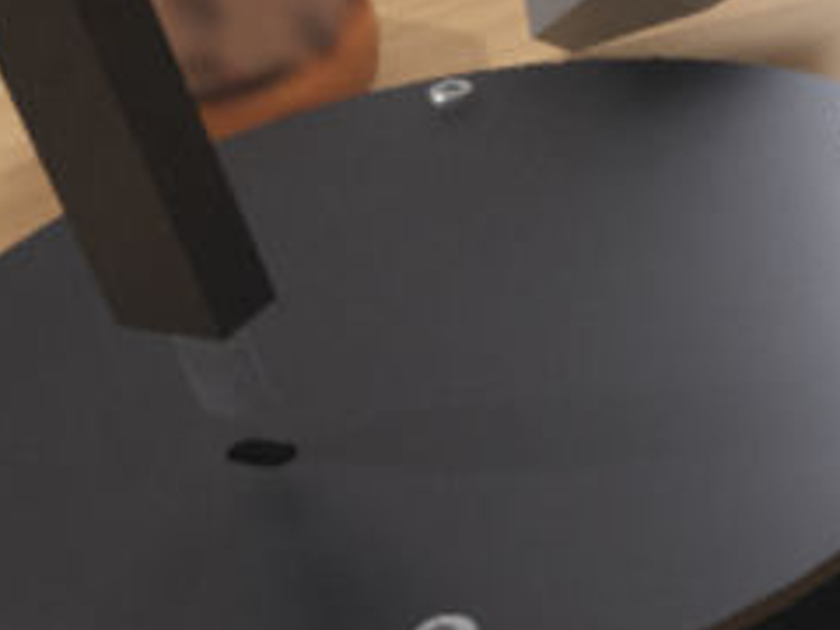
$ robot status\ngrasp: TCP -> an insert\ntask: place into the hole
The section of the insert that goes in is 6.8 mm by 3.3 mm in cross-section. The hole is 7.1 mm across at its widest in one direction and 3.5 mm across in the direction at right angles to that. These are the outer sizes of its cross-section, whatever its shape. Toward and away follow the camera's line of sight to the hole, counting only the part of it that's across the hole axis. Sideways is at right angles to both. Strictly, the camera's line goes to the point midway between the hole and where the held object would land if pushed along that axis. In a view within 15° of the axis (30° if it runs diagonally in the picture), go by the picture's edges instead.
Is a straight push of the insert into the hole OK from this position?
Yes. It's lined up and straight, so push it straight in.
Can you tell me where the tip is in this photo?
(240, 407)
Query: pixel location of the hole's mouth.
(262, 453)
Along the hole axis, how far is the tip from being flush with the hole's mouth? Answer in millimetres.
5.1 mm
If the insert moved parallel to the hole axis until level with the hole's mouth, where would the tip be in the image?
(261, 453)
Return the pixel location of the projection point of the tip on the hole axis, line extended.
(241, 407)
